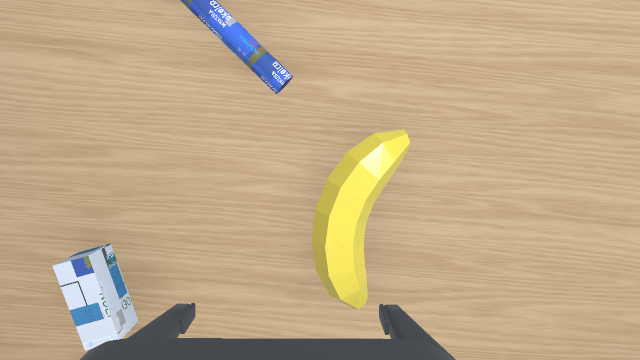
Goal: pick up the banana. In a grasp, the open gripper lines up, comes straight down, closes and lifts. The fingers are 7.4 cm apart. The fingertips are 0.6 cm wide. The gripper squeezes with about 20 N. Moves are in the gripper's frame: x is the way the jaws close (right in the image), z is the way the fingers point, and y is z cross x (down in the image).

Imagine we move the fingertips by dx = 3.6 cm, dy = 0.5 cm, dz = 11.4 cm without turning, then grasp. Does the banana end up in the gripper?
Yes

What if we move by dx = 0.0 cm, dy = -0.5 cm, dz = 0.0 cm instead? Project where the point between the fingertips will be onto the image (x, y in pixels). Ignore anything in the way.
(287, 299)

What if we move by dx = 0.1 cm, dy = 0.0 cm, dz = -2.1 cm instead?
(285, 336)
